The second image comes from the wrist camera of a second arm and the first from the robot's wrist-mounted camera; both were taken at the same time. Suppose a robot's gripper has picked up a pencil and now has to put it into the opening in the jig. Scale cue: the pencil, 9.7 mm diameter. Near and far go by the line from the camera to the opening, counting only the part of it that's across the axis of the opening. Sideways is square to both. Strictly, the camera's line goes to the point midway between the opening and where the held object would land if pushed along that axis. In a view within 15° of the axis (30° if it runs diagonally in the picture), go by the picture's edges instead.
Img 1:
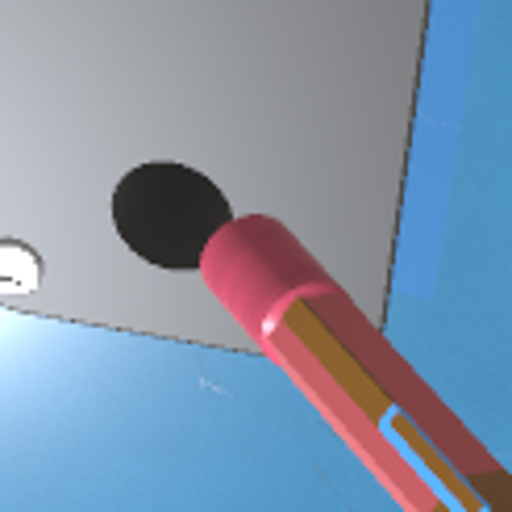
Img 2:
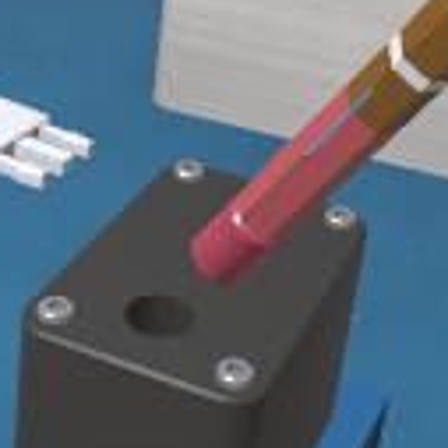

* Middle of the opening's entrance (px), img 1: (173, 217)
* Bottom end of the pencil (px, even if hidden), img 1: (243, 253)
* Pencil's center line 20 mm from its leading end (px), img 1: (348, 370)
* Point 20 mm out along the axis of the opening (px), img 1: (154, 298)
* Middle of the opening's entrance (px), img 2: (160, 315)
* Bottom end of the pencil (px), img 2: (215, 261)
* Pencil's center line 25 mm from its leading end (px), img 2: (304, 174)
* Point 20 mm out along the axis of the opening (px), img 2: (172, 209)
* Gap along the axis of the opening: 11.5 mm
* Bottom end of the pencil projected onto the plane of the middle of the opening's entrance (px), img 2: (207, 321)
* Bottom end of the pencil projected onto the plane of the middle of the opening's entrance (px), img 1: (250, 209)

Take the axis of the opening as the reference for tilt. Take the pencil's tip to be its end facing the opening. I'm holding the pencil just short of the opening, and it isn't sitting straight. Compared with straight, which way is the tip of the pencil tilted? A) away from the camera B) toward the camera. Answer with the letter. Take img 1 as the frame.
B

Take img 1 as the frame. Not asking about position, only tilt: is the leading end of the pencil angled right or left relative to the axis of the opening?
Left

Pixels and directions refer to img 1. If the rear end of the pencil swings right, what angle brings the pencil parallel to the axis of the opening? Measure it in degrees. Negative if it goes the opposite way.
-31.3

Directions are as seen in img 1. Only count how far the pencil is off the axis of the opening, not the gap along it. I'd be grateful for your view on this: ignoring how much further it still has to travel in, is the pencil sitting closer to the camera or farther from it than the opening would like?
closer

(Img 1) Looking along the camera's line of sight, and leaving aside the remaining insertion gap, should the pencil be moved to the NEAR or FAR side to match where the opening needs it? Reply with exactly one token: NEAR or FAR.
FAR
